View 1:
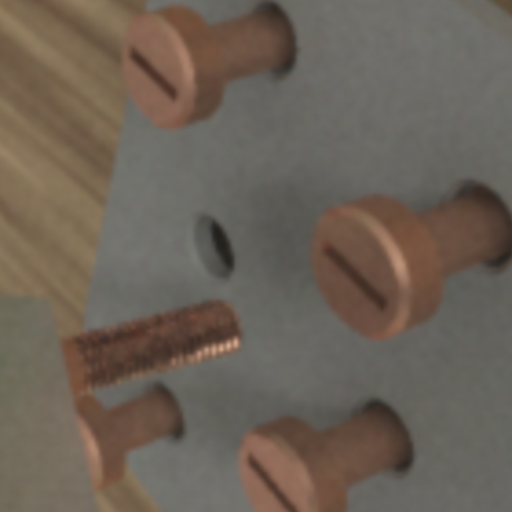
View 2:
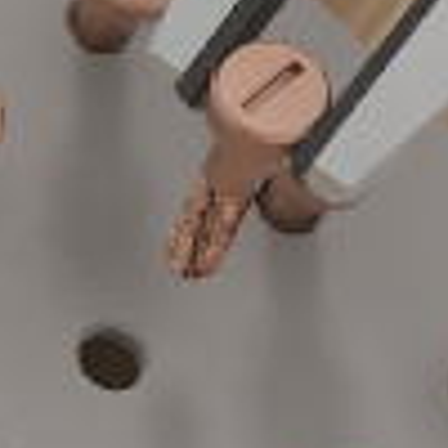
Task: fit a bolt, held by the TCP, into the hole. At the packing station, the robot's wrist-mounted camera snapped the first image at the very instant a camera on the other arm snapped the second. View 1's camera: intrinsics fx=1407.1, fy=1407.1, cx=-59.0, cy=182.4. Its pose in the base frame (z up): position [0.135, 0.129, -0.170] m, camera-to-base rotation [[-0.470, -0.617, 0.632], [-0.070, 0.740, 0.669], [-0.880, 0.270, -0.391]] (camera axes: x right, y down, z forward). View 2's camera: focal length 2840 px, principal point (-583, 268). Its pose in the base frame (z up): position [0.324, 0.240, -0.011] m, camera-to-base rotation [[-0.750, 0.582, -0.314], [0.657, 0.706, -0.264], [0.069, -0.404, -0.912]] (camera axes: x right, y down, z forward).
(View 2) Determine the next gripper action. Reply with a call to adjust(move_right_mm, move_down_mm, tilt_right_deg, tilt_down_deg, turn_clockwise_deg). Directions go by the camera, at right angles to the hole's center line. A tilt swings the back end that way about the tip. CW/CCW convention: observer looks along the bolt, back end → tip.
adjust(-6.2, 7.4, 6, 2, 0)
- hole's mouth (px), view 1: (209, 248)
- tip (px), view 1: (225, 326)
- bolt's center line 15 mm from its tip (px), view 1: (79, 364)
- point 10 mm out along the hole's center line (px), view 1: (120, 280)
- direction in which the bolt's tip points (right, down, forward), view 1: [0.89, -0.17, 0.42]
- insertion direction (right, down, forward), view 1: [0.88, -0.27, 0.39]
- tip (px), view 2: (192, 258)
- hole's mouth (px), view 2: (113, 357)
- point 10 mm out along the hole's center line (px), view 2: (147, 313)
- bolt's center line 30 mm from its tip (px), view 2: (271, 88)
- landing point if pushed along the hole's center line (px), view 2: (172, 283)
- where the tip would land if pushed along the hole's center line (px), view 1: (276, 306)
